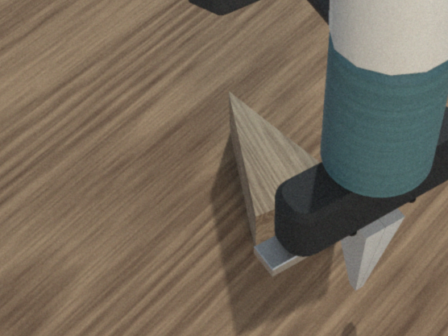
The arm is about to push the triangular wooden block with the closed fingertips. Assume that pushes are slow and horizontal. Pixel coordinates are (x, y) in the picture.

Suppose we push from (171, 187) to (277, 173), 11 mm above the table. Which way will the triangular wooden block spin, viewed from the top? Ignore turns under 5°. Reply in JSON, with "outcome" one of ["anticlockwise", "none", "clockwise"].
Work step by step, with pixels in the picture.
In the picture, it goes mostly right.
The center of mass is at (274, 180). Projected to the push's height, it's at (274, 187).
The push's line passes above the center of mass.
Pushing right, above the center of mass, turns it clockwise.
Answer: {"outcome": "clockwise"}
